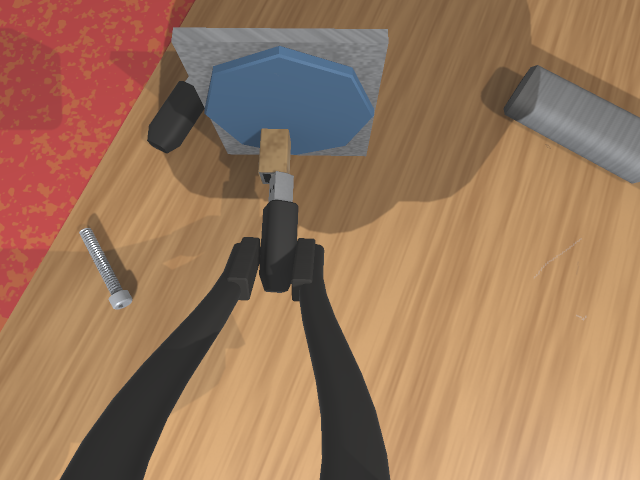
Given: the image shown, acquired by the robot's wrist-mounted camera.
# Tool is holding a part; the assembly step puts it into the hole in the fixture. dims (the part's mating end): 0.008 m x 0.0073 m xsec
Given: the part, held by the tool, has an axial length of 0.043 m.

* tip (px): [282, 176]
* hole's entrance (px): [274, 178]
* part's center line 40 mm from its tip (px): [276, 281]
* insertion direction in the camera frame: [0.03, -0.97, 0.25]
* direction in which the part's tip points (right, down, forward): [0.03, -0.97, 0.25]
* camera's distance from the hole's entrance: 15.8 cm
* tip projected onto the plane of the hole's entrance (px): [282, 176]
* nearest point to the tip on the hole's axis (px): [274, 178]

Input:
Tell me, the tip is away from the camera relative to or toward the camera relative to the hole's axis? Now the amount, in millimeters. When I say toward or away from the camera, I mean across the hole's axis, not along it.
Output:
toward, 3 mm

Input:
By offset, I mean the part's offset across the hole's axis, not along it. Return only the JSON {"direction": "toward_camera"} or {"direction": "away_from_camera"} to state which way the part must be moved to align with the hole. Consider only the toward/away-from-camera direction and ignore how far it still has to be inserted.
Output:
{"direction": "away_from_camera"}

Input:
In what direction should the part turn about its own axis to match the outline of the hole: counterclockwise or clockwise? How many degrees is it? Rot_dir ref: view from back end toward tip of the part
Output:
counterclockwise, 24 deg

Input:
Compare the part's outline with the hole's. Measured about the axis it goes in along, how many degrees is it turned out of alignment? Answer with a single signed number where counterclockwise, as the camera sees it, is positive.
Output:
-24 degrees

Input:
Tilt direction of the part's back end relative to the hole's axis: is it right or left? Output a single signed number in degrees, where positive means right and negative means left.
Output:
0
